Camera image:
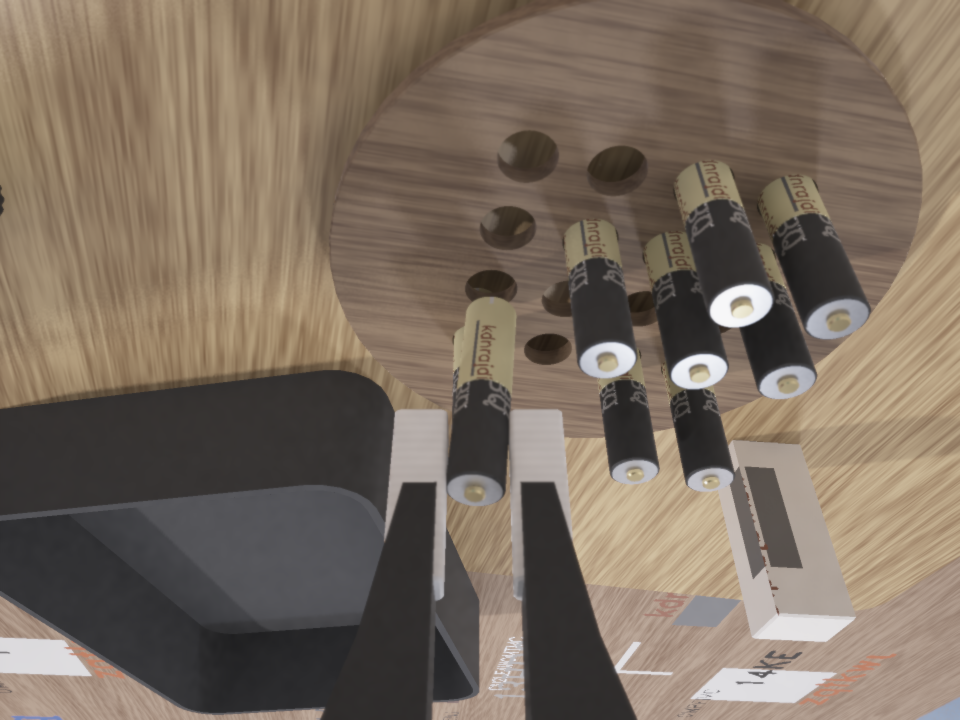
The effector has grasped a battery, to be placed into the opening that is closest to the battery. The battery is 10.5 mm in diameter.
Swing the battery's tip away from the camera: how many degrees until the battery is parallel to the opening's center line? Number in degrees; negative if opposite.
-3
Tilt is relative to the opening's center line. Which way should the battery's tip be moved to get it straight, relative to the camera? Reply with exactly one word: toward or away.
toward
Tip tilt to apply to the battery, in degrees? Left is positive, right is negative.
+4°
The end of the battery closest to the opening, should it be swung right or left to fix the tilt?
It should be swung left.
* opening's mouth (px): [491, 289]
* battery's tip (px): [491, 314]
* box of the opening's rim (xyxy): [464, 269, 517, 307]
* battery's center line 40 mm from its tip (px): [476, 471]
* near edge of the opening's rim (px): [490, 269]
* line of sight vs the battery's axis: 43°
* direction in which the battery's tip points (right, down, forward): [0.07, -0.73, 0.68]
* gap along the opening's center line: 6.4 mm
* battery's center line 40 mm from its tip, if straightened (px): [493, 478]
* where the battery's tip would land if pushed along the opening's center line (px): [491, 292]
